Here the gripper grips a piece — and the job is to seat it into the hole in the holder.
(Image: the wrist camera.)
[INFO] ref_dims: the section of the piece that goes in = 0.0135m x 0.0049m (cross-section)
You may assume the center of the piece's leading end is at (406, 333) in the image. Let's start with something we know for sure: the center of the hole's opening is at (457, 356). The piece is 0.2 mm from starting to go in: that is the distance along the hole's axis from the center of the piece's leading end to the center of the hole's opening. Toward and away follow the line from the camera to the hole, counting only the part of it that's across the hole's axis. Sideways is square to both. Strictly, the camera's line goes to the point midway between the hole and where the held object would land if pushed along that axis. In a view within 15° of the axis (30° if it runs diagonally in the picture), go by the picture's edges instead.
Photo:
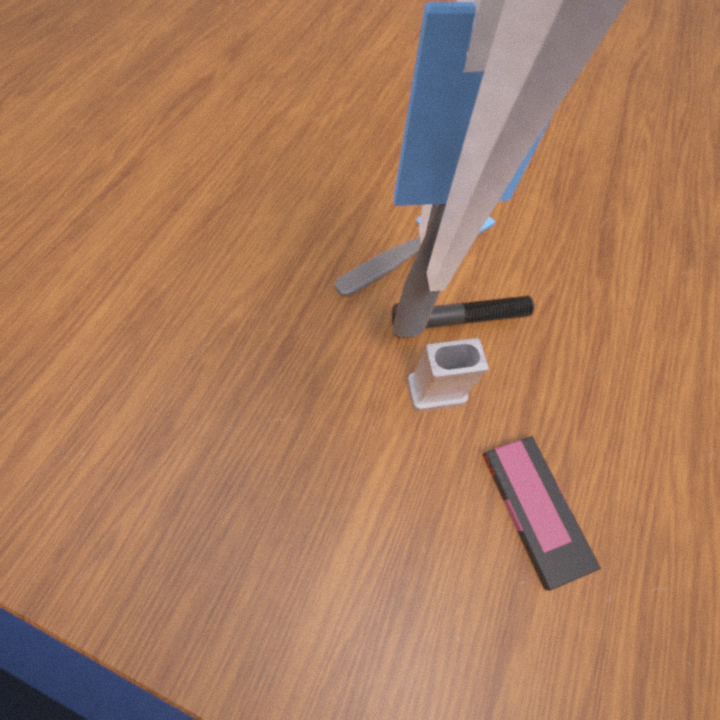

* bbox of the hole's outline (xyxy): [434, 343, 480, 369]
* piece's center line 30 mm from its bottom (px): (420, 292)
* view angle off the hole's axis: 30 deg
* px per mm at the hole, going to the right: 2.5
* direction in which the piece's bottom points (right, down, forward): [-0.05, 0.40, 0.91]
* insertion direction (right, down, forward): [-0.04, 0.40, 0.92]
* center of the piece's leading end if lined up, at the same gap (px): (457, 356)
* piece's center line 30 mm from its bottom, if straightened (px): (419, 292)

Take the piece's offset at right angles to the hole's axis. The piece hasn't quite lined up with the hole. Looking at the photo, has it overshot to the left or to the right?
It has overshot to the left.

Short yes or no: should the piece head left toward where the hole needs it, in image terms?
No

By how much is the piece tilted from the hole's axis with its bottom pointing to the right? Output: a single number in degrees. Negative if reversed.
-1
